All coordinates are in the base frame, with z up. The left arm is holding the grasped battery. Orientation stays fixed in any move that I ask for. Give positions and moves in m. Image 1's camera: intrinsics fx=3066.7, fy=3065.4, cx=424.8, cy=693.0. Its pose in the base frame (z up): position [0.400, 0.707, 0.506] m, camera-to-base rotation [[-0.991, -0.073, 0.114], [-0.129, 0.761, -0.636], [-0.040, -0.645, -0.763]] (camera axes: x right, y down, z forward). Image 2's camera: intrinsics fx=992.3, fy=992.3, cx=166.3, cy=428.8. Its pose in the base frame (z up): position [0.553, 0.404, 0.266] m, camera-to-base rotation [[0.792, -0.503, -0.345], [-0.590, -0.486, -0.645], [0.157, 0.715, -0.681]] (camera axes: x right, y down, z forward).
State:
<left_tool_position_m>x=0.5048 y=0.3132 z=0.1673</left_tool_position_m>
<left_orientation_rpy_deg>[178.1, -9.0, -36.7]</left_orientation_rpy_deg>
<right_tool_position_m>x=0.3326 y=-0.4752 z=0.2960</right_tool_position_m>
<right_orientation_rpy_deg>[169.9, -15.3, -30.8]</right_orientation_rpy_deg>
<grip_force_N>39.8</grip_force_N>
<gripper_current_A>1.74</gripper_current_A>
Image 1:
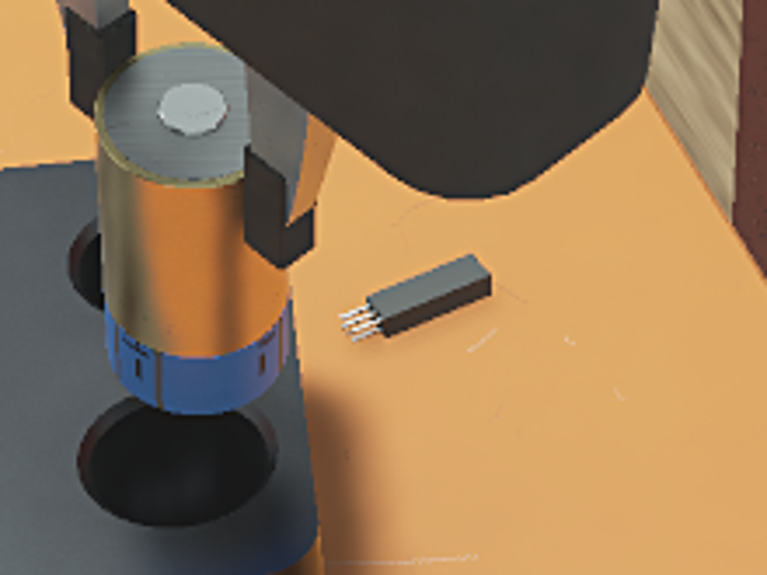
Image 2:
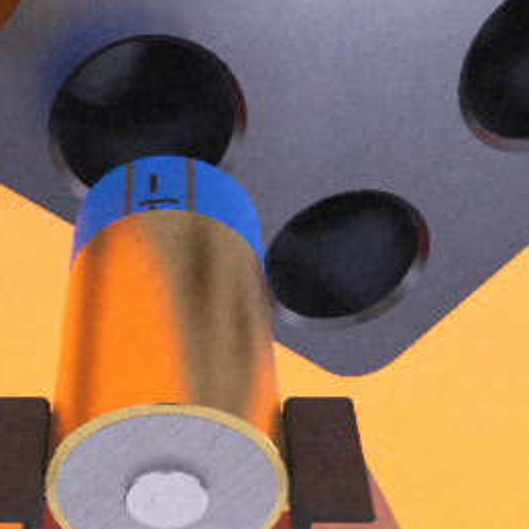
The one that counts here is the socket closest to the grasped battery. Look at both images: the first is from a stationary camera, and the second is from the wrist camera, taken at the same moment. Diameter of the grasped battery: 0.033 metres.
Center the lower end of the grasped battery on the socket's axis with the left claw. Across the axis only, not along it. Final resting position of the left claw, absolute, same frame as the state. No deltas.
x=0.5097 y=0.3196 z=0.1673
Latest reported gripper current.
1.74 A
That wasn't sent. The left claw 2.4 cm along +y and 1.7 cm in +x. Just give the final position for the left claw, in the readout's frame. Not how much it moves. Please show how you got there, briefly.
Now at x=0.5048 y=0.3132 z=0.1673
Move by x=0.0170 y=0.0240 z=0.0000
x: 0.5048 + 0.0170 = 0.5218
y: 0.3132 + 0.0240 = 0.3372
z: 0.1673 + 0.0000 = 0.1673
Answer: x=0.5218 y=0.3372 z=0.1673
